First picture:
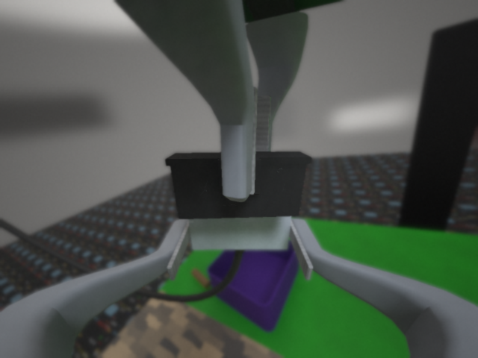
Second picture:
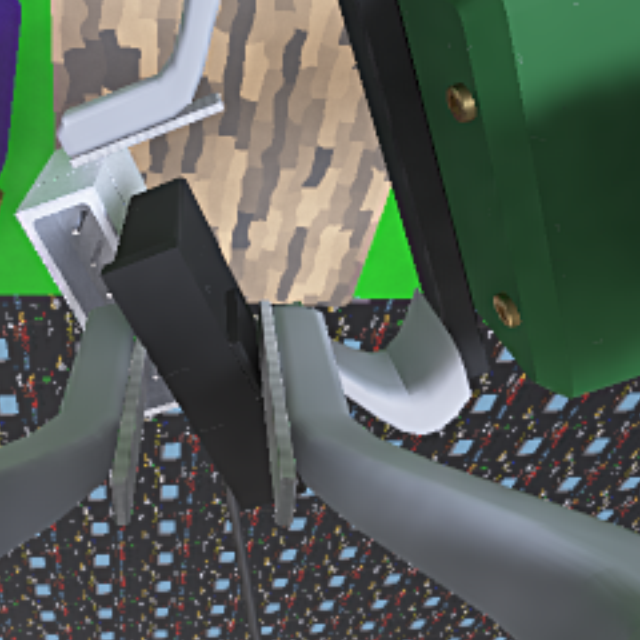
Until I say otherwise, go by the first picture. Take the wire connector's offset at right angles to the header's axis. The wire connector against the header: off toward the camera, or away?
toward the camera
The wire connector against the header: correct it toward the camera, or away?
away
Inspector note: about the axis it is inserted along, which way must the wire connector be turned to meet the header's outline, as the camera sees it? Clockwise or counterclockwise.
clockwise
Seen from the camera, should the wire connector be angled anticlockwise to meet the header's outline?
No
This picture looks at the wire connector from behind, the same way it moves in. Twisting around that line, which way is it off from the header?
Counterclockwise.
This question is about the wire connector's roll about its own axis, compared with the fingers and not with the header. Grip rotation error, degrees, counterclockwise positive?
+24°
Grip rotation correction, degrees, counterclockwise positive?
-24°
